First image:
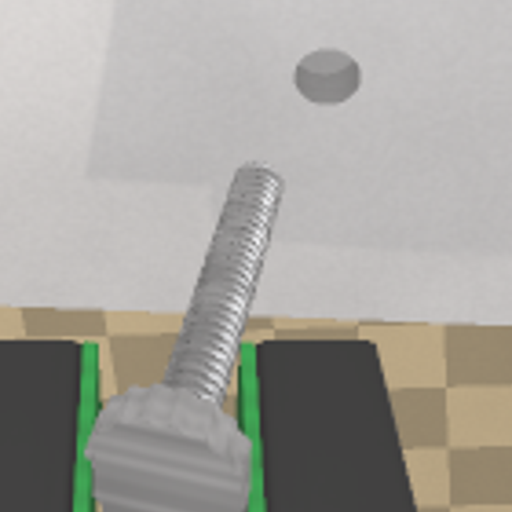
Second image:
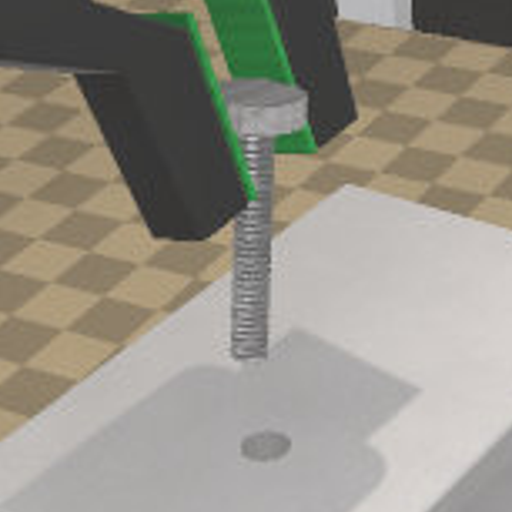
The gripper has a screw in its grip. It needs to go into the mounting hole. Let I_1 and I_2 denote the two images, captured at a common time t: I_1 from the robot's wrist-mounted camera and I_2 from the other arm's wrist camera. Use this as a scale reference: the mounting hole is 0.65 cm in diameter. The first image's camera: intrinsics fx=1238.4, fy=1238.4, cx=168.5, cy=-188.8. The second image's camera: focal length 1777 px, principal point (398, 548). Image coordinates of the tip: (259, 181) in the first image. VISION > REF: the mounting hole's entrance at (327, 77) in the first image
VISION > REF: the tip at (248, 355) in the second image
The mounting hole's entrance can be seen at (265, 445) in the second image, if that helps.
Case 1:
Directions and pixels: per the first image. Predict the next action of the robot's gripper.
Swing the screw's back end 12° right, pivoting on its tip. Move the screw 7.1 mm right and 6.2 mm towards the camera. Then slide it straight in.
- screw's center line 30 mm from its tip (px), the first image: (178, 437)
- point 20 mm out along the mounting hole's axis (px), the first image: (341, 215)
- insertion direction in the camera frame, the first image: [0.06, -0.38, 0.92]
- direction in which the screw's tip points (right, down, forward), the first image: [0.26, -0.36, 0.90]
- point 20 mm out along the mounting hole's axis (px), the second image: (248, 312)
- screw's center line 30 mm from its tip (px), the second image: (255, 127)
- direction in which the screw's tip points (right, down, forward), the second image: [-0.07, 0.86, 0.51]
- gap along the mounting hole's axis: 7.6 mm
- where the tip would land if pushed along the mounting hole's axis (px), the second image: (255, 404)
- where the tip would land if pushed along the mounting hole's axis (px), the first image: (258, 132)
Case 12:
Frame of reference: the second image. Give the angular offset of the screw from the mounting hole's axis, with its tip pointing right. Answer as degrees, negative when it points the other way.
-8
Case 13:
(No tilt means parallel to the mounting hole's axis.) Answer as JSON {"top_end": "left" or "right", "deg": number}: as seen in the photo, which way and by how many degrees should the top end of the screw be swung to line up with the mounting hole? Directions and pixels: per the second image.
{"top_end": "left", "deg": 8}
